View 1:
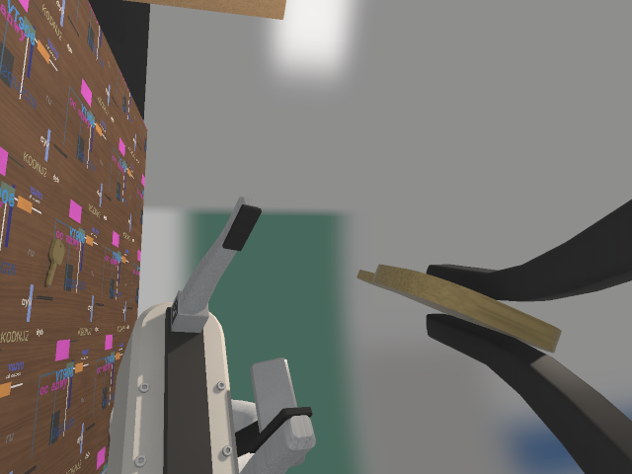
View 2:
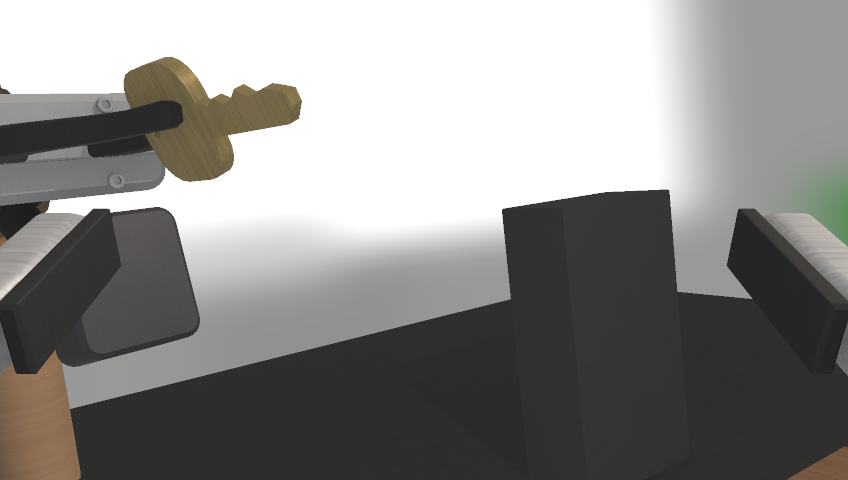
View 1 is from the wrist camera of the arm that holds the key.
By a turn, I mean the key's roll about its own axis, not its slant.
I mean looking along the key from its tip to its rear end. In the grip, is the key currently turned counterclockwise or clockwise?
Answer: counterclockwise

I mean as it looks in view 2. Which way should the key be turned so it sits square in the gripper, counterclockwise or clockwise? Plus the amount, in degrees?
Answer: clockwise, 22.8 degrees
